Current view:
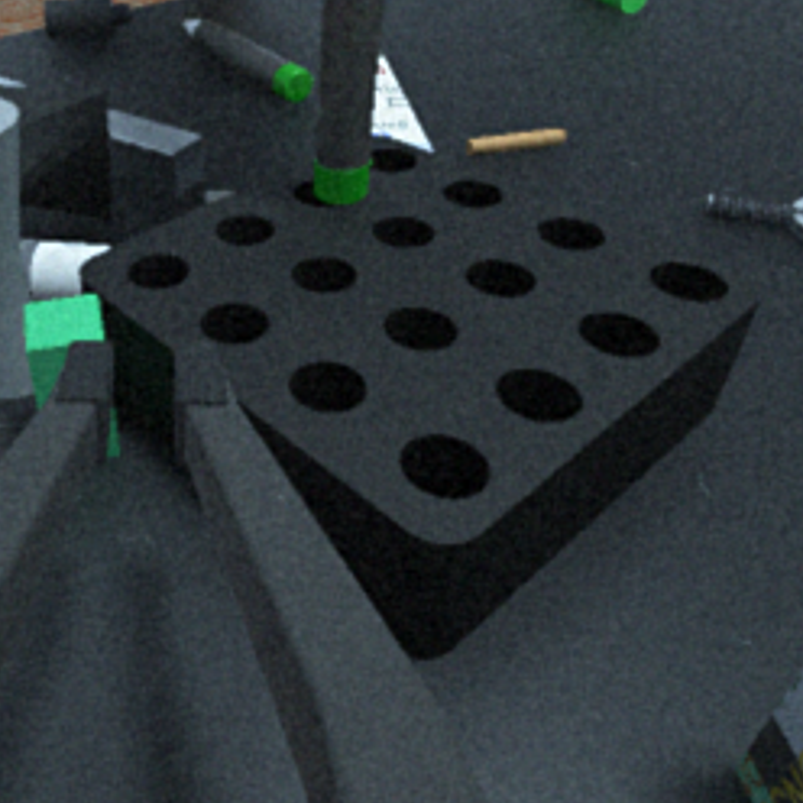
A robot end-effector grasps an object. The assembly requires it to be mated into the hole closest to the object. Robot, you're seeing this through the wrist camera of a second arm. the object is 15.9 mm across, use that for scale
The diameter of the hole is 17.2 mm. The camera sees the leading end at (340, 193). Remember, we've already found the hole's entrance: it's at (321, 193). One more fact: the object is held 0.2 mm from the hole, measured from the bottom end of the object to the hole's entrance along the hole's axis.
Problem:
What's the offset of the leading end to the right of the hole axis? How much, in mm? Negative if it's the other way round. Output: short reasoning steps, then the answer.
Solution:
Leading end at (340, 193), hole at (321, 193)
Gap along the axis ≈ 0.2 mm
Pushed straight in, it lands at (340, 193)
Its miss has a component of 18.6 px to the right
Scale that way ≈ 3.38 px/mm
Offset = 18.6 / 3.38 = 5.5 mm
So: 5.5
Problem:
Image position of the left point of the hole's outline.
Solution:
(292, 192)
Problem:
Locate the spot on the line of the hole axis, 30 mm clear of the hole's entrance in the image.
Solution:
(326, 98)
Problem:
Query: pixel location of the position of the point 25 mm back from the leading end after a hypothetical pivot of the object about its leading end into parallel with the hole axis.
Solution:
(345, 115)
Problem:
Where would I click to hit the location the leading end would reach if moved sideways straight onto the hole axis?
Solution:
(321, 192)
